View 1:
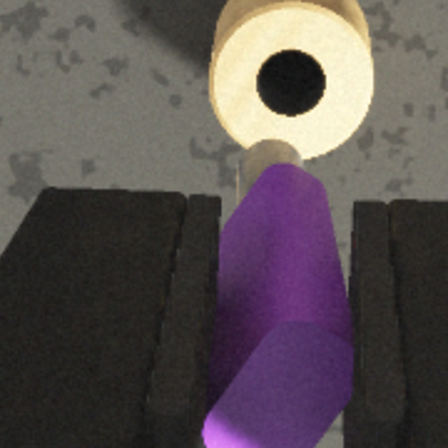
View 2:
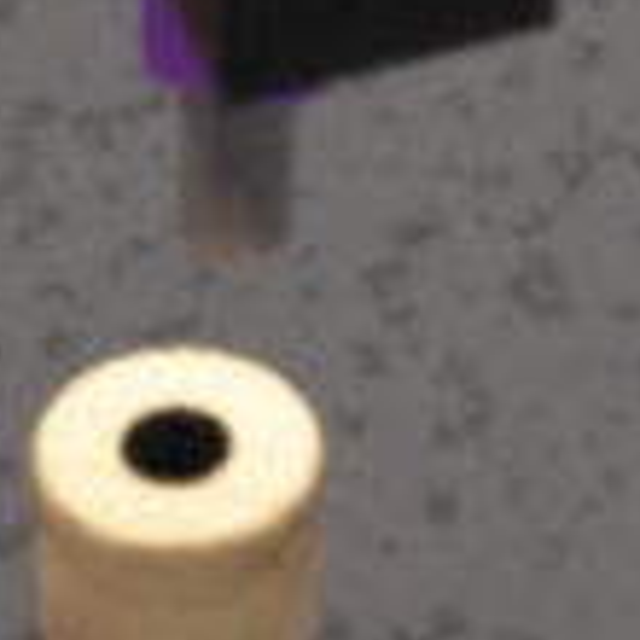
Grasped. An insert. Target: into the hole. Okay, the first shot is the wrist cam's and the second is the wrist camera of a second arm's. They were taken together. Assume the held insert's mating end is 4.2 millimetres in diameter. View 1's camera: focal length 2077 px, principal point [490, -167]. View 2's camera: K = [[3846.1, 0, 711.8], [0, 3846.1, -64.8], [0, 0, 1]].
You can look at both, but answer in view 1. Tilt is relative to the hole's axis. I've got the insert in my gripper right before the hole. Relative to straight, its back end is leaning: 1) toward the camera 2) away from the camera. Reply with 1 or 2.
2

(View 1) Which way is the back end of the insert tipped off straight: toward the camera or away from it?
The back end is tipped away from the camera.

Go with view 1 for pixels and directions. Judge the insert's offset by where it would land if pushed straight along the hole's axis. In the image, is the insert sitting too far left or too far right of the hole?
Left

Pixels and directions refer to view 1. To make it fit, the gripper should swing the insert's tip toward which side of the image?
Right

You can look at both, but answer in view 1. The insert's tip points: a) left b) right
a

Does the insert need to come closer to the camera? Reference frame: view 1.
Yes.
